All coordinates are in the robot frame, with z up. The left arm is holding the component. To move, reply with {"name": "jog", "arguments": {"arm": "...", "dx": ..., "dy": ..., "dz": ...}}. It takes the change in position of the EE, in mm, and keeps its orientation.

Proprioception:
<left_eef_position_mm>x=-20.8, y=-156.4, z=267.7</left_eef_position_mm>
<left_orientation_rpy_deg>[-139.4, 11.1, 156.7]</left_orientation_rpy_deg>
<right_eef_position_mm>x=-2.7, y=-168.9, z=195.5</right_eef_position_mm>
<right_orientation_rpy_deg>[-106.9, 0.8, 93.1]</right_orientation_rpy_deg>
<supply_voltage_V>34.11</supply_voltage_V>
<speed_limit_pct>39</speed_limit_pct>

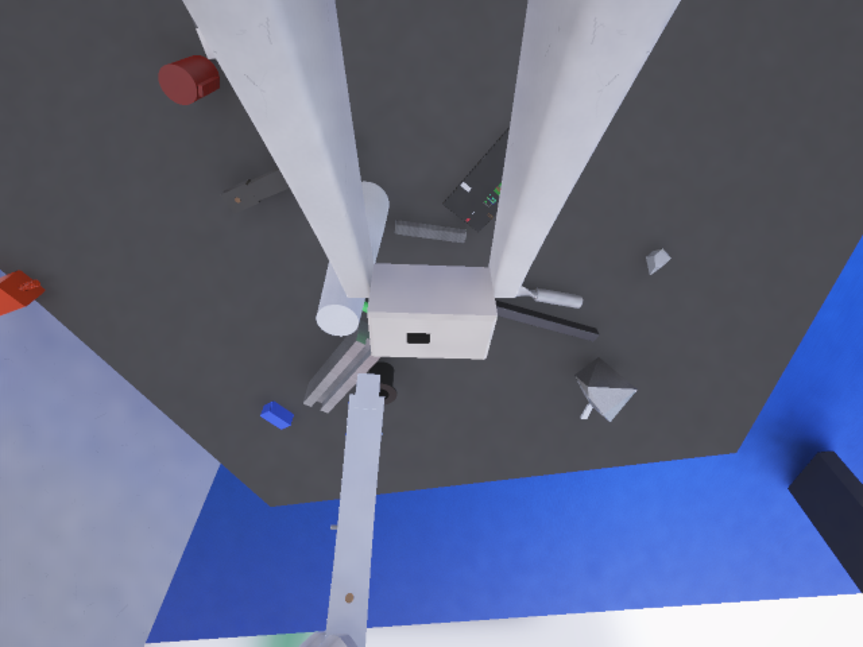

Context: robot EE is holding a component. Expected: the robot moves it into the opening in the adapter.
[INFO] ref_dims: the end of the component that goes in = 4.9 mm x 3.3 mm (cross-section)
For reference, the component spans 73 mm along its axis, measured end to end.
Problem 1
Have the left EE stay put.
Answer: {"name": "jog", "arguments": {"arm": "left", "dx": 0.0, "dy": 0.0, "dz": 0.0}}
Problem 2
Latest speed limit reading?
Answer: 39%
